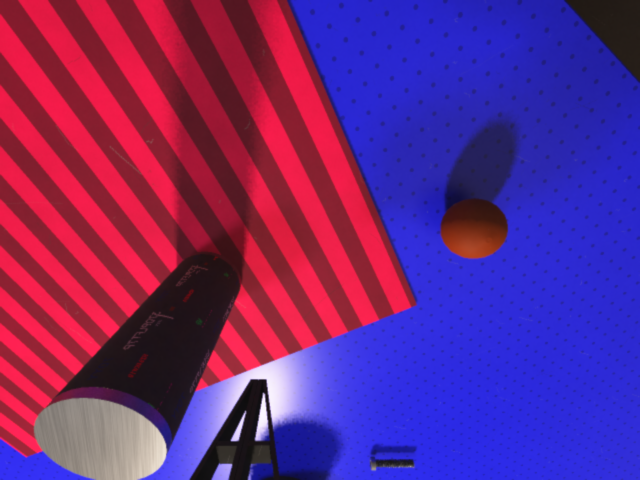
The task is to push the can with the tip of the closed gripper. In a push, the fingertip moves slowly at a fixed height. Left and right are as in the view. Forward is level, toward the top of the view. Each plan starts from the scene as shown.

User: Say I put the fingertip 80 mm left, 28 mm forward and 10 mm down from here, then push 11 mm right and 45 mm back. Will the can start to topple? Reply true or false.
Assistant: true

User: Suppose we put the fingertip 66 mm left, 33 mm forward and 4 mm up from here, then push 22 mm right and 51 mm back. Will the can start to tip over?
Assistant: Yes.

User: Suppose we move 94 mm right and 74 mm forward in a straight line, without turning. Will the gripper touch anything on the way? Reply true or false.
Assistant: false

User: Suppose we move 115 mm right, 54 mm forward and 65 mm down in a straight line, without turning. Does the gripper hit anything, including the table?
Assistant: No.
